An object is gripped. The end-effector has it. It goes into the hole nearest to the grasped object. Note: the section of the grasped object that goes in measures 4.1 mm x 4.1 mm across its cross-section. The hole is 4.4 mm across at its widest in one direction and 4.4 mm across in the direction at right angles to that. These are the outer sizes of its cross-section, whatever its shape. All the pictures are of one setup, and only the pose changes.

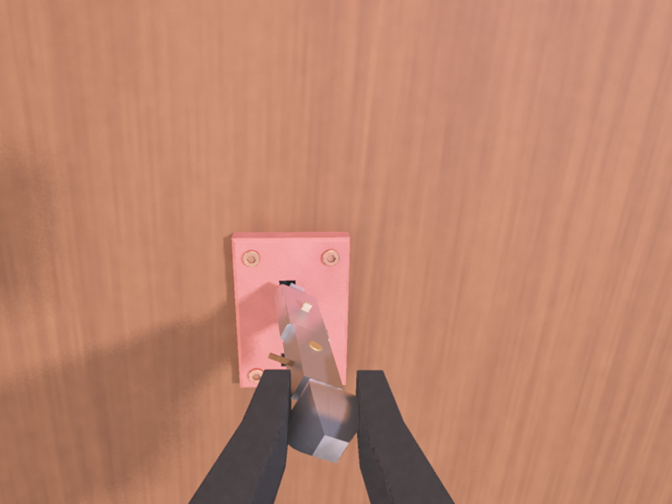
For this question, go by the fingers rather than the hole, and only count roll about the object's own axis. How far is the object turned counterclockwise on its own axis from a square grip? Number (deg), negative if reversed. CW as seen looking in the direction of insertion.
-27.5
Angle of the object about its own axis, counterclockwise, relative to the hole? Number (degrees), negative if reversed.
-27.5
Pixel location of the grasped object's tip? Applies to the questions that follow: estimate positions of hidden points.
(294, 291)
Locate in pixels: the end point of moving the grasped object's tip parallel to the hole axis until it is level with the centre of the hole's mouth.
(294, 287)

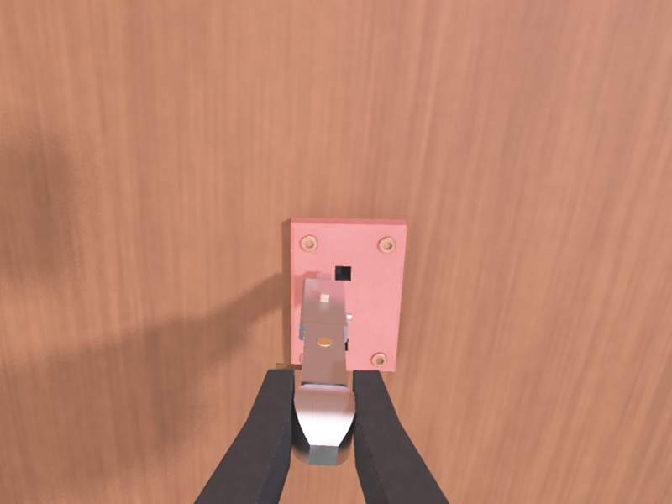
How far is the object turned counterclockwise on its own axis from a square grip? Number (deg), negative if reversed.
-3.9
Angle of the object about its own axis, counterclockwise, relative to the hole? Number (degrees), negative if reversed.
-3.4
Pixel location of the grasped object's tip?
(323, 279)
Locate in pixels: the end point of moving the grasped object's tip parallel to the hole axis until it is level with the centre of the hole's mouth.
(323, 272)

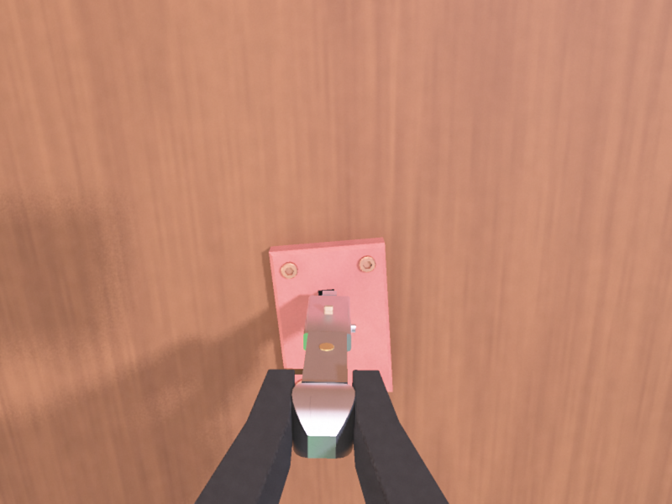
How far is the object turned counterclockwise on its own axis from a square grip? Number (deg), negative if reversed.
0.0
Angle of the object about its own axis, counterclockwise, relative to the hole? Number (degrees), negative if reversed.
-5.7
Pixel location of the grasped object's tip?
(329, 296)
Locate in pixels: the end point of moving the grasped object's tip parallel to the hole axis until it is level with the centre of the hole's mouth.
(329, 294)

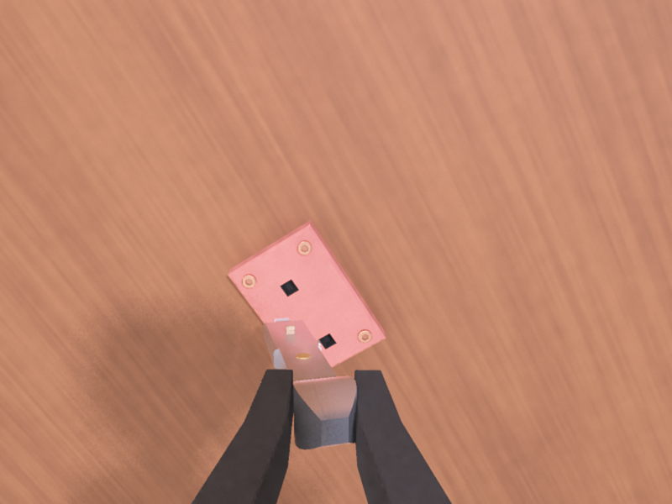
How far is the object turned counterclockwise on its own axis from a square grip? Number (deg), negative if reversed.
1.1
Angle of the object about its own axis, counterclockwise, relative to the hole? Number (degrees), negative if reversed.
-33.1
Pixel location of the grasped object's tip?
(281, 324)
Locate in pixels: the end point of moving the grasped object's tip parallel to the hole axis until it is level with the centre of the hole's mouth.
(289, 288)
